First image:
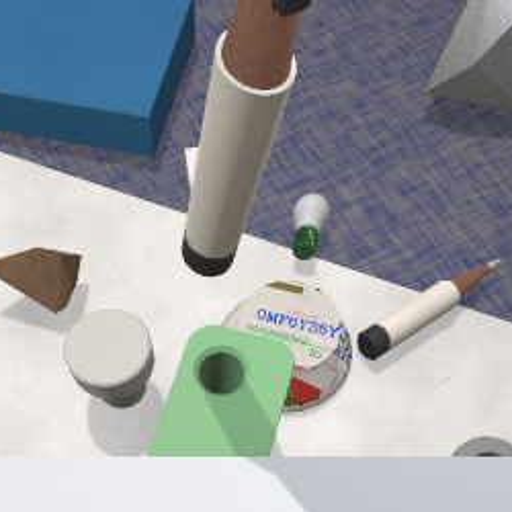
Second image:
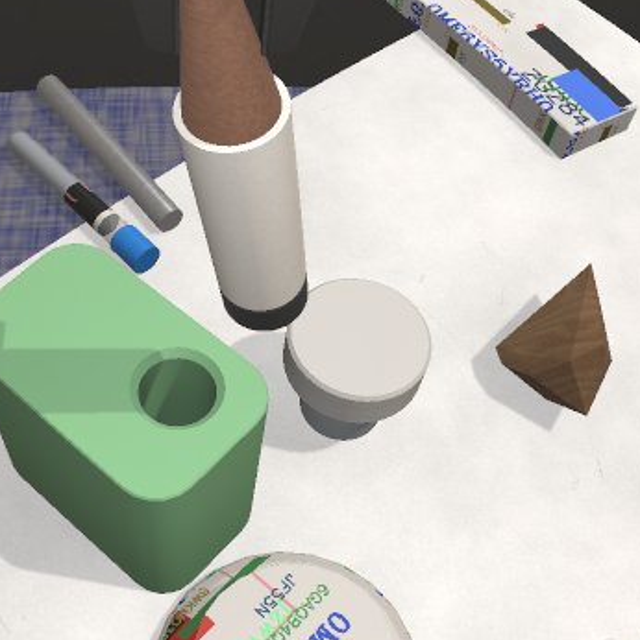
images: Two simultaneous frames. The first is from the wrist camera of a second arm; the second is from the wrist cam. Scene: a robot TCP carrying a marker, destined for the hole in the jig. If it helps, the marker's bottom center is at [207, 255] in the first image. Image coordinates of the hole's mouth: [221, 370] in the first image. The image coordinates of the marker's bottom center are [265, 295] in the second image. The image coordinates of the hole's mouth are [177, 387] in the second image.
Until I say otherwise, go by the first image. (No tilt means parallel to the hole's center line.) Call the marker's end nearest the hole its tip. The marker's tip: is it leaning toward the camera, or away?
away
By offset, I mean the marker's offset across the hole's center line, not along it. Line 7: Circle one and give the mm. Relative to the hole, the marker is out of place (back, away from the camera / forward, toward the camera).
Back, away from the camera, 15.7 mm
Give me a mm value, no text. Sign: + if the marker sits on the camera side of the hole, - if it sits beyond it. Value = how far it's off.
-15.7
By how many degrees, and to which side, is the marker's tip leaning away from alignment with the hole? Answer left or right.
11 degrees, left
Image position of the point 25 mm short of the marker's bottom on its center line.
[224, 185]
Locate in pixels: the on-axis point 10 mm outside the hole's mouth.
[222, 355]
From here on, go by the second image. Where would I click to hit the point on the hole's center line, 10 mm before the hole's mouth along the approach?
[176, 363]
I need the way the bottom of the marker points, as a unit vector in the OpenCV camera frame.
[0.16, 0.29, 0.94]
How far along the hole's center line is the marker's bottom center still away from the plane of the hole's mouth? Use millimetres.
37.9 mm
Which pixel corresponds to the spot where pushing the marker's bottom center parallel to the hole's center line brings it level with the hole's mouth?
[252, 398]
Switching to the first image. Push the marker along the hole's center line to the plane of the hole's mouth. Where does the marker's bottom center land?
[208, 332]
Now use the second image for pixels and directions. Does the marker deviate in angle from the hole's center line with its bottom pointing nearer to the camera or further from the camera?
Further
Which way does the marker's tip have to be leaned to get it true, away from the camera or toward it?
Toward
